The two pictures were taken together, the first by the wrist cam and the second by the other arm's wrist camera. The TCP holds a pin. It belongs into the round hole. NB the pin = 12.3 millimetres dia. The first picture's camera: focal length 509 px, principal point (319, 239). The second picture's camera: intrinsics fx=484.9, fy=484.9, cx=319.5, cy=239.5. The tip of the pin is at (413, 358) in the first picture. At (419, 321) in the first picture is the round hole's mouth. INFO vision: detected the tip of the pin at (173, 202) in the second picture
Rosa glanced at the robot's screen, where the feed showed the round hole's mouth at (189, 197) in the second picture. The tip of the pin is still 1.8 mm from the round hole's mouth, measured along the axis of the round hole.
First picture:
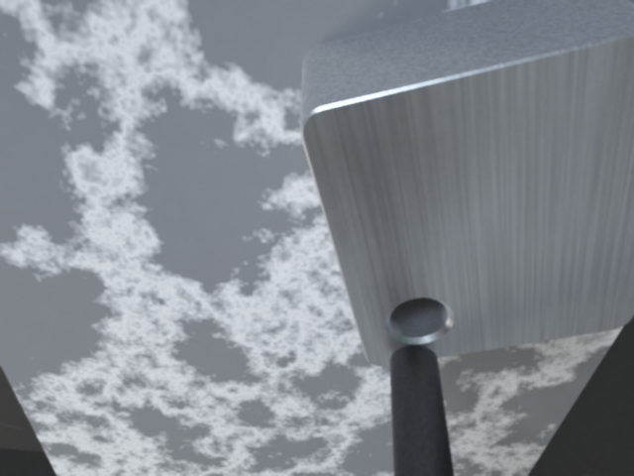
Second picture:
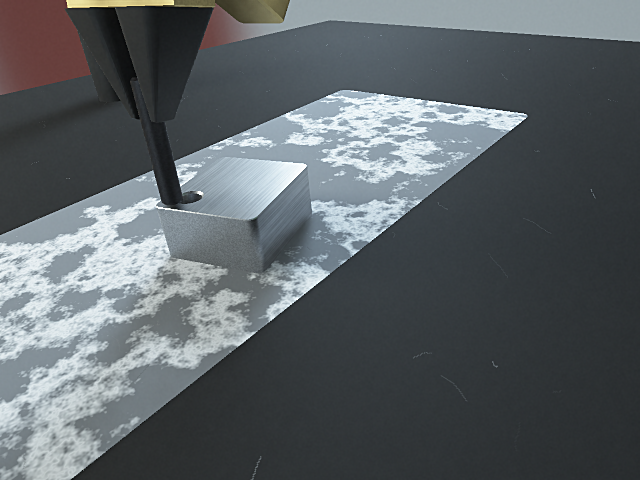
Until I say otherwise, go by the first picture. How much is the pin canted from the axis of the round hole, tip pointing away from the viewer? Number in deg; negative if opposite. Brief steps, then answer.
If it were straight, the pin would be seen about 52° from end-on
It's seen about 46° from end-on
Its back end leans 52 - 46 = 6° toward the viewer, so its tip points away from the viewer
Answer: 6
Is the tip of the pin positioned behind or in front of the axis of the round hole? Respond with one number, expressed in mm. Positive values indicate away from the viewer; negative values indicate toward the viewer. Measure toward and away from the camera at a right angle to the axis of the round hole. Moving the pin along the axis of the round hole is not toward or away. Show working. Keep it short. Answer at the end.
The first picture: tip at (413, 358), round hole at (419, 321)
The second picture: tip at (173, 202), round hole at (189, 197)
Let g be the gap along the axis, d the offset away from the first picture's camera, and s the offset to the right in the first picture
s ≈ -3.4 mm
In the first picture it looks 8.8 mm out along the axis: 0.75 g + 0.66 d + 0.01 s = 8.8
In the second picture it looks -1.0 mm out along the axis: 0.91 g - 0.32 d - 0.27 s = -1.0
Solving: g = 1.9 mm, d = 11.3 mm
Answer: 11.3
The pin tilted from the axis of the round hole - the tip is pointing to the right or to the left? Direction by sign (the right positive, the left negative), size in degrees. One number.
4
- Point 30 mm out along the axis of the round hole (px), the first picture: (444, 432)
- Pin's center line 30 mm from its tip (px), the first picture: (422, 462)
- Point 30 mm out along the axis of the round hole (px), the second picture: (177, 150)
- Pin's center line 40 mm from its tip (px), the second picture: (155, 134)
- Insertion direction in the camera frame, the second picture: [0.08, 0.84, 0.53]
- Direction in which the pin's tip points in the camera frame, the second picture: [0.11, 0.90, 0.41]
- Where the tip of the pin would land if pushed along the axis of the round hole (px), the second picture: (173, 205)
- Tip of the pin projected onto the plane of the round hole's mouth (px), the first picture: (412, 352)
